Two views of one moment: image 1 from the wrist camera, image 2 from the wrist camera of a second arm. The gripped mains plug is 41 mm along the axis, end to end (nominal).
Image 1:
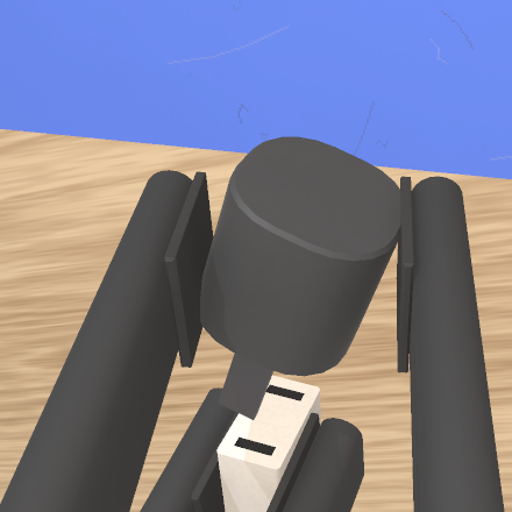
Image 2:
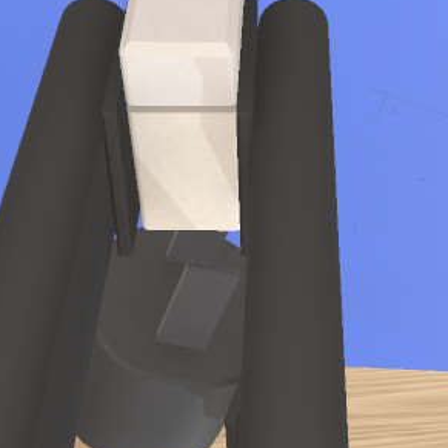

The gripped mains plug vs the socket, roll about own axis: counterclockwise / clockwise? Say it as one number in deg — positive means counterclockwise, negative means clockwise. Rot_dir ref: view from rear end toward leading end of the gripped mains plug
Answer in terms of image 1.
1

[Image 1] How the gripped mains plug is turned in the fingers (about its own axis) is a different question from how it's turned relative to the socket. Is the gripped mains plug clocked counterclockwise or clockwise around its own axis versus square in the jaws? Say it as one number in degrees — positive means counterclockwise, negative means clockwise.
-17

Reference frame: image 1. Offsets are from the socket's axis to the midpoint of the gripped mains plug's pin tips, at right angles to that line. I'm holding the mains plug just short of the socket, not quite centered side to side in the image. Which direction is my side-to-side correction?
Rightward.

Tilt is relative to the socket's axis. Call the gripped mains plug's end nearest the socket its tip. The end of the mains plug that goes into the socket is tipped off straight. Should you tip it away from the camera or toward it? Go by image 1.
toward

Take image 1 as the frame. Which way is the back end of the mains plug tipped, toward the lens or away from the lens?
Toward the lens
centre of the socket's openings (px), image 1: x=270, y=418
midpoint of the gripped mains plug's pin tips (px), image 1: x=253, y=383
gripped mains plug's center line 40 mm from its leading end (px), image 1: x=321, y=196
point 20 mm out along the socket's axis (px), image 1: x=263, y=331
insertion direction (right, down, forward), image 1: [-0.02, 0.82, 0.57]
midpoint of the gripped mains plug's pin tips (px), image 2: x=218, y=225
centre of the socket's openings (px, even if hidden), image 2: x=198, y=166
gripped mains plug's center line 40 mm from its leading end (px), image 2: x=147, y=383
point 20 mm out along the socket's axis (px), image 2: x=207, y=272
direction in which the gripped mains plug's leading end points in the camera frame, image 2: [0.30, -0.68, -0.67]
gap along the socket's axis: 0.9 cm
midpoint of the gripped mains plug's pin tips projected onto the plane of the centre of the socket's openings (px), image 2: x=214, y=174
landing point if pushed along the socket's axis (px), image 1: x=256, y=421

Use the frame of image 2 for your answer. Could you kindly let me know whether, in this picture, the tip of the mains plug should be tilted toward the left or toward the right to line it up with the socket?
The tip should be tilted toward the left.

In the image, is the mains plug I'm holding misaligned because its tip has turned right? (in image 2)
Yes
